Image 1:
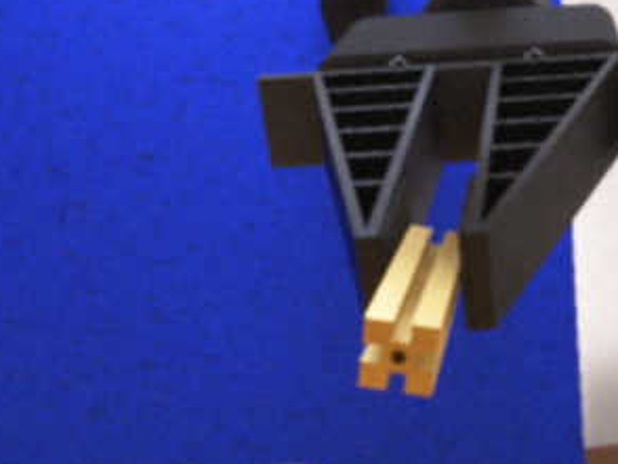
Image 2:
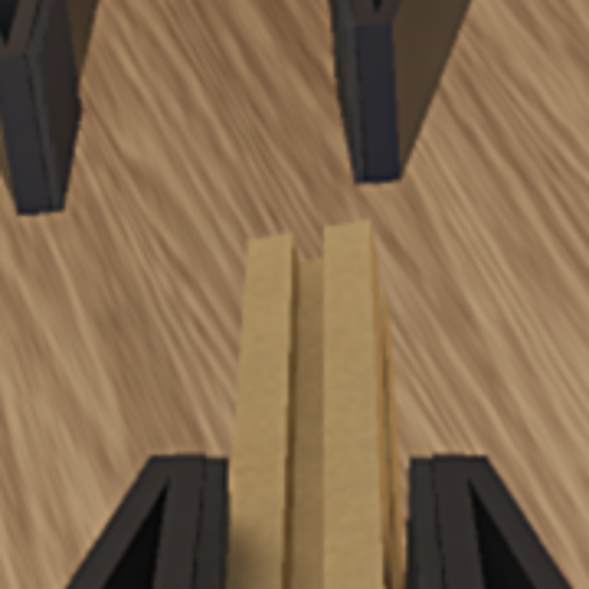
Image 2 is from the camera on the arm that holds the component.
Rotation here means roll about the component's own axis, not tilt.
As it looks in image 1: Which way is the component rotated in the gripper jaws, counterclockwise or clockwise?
clockwise
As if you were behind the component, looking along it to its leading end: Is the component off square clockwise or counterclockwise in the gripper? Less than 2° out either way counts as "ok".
counterclockwise
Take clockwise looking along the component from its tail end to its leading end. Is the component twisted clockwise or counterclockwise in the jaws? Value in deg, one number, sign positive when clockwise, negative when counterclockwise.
-12
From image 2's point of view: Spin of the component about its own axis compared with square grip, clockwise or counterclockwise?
counterclockwise
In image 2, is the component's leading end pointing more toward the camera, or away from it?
away
